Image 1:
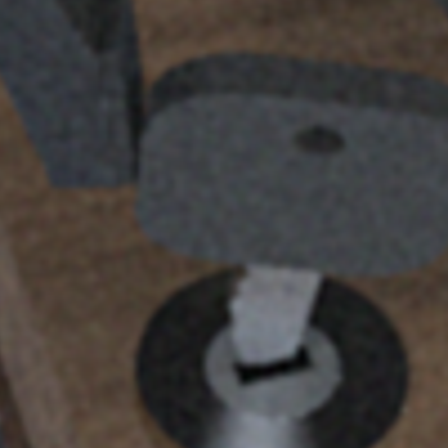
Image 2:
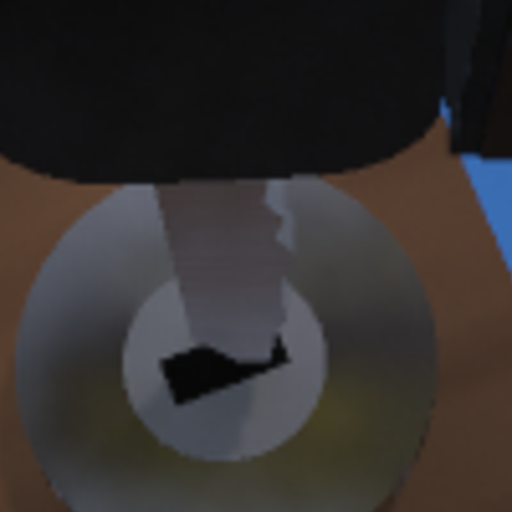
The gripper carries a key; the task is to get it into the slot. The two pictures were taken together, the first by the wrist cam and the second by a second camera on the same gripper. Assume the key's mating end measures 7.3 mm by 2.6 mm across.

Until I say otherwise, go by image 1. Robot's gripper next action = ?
Swing the key's back end 5° to the left and 15° further from the camera, pivoting on its tip. Turn it 22° anticlockwise, as seen from its back end. Shift the key 2.0 mm to the right and 0.7 mm further from the camera. Then push it straight in.
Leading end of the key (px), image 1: (253, 350)
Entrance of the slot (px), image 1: (272, 365)
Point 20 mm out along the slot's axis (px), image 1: (285, 225)
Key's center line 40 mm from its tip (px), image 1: (315, 133)
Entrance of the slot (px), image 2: (224, 362)
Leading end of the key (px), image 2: (254, 342)
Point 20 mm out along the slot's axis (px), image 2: (210, 276)
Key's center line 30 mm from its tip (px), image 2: (198, 58)
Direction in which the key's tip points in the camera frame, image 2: [0.18, 0.42, 0.89]
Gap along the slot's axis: 2.9 mm
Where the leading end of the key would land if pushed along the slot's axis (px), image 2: (255, 353)
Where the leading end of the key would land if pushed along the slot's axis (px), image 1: (252, 368)
